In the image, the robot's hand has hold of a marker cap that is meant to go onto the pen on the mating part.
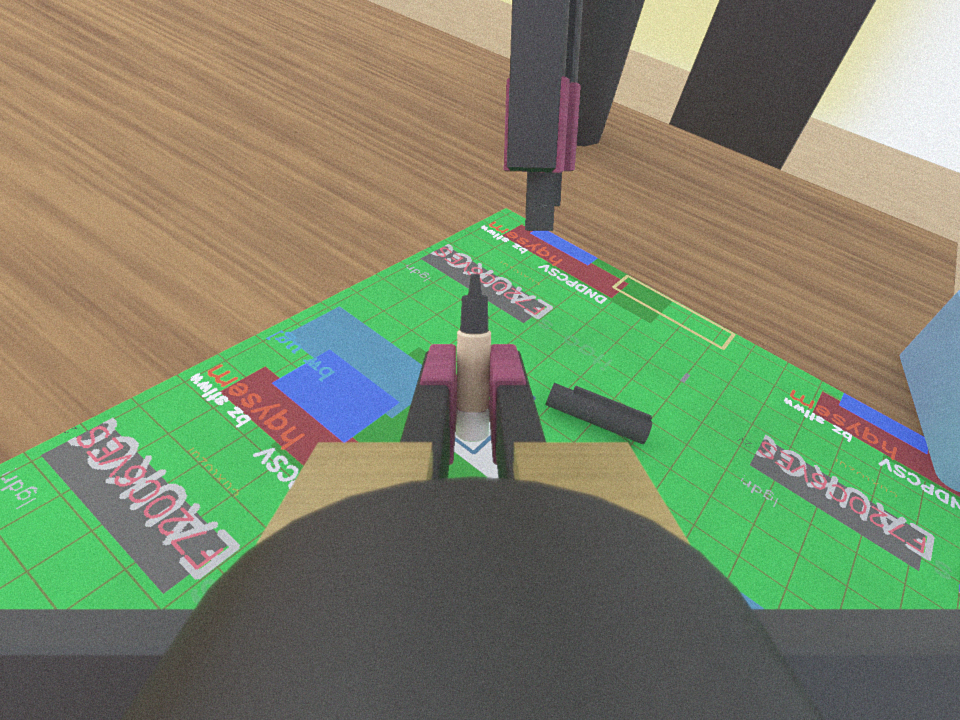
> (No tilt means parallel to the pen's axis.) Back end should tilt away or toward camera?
toward

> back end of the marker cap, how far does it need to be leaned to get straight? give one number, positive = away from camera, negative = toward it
-6°

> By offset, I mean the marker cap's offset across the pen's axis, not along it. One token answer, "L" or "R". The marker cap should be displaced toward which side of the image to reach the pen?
L

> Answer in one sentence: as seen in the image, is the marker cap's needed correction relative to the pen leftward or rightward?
Its needed correction is leftward.

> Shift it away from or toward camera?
Toward
